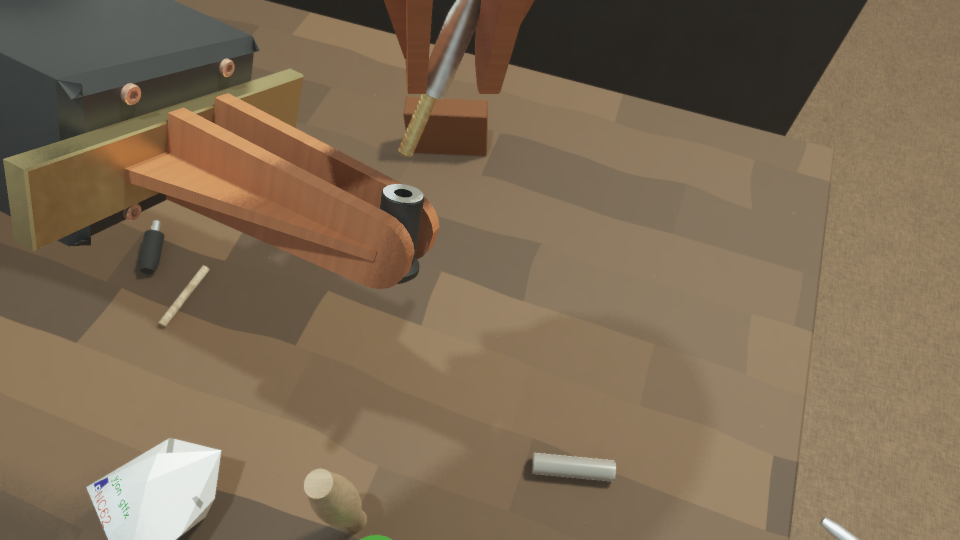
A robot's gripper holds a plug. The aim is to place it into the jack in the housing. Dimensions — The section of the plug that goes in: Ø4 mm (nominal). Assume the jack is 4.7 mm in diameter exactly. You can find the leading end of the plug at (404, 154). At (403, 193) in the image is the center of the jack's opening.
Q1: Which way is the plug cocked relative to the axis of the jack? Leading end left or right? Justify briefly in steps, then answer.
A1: Leading end at (404, 154)
30 mm back along its center line: (450, 47)
If it were straight, that would be at (419, 37)
The difference has a component of 32.0 px right
At about 4.19 px/mm, that's 32.0 / 4.19 = 7.6 mm
Its back end leans asin(7.6 / 30) = 15° that way, so its leading end points left
Answer: left

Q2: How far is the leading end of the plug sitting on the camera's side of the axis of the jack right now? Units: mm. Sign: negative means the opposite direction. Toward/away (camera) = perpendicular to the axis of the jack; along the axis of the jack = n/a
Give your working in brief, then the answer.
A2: Leading end at (404, 154), jack at (403, 193)
Gap along the axis ≈ 4.3 mm
Pushed straight in, it lands at (402, 169)
Its miss has a component of 23.7 px away from the camera
Scale that way ≈ 1.65 px/mm
Offset = 23.7 / 1.65 = 14.4 mm
Answer: -14.4

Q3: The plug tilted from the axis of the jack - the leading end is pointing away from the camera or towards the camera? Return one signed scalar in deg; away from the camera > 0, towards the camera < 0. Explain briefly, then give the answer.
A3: If it were straight, the plug would be seen about 67° from end-on
It's seen about 69° from end-on
Its back end leans 69 - 67 = 2° away from the camera, so its leading end points towards the camera
Answer: -2

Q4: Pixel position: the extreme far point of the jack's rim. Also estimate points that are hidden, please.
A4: (403, 189)

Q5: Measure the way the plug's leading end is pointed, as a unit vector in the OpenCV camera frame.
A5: [-0.43, 0.78, 0.45]
